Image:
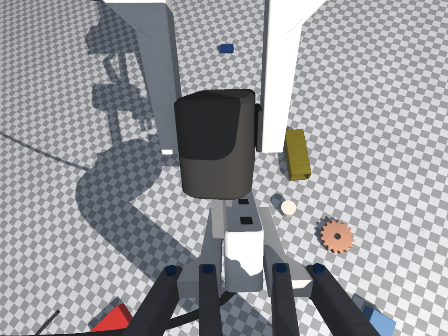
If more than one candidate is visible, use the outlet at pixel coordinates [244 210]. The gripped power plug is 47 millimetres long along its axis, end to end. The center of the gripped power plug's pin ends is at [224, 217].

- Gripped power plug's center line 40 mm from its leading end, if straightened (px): [221, 114]
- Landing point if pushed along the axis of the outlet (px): [224, 229]
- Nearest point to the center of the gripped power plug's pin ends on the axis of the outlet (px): [244, 199]
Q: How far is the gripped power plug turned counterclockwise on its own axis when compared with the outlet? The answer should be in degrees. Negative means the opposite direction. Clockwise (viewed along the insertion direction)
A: -8
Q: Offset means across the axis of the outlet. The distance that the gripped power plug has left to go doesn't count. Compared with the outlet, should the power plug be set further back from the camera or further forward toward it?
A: Further back
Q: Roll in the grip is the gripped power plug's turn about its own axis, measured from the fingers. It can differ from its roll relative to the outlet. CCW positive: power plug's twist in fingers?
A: -8°
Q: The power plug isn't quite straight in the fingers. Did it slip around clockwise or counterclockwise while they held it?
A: It slipped around clockwise, 8 degrees.
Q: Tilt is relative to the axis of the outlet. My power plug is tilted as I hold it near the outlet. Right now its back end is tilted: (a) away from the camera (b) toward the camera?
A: b
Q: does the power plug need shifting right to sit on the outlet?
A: yes
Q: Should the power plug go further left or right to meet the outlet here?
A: right
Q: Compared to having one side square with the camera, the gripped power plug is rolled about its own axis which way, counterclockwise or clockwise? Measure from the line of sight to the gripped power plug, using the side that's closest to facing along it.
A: Clockwise
